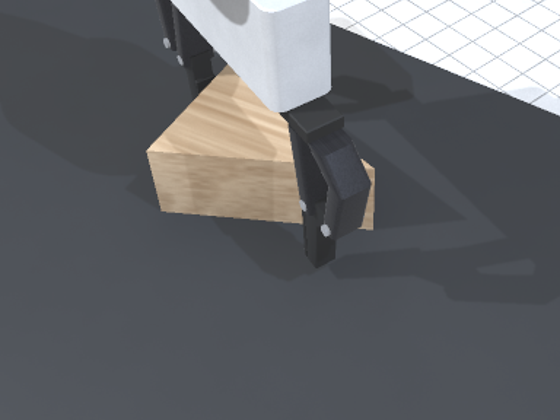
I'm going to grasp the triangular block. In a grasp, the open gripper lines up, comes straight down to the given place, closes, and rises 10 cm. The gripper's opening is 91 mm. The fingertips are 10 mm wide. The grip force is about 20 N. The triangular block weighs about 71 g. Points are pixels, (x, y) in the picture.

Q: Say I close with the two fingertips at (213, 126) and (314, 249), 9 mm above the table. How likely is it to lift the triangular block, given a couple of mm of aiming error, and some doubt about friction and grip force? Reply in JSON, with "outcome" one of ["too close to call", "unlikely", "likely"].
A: {"outcome": "too close to call"}
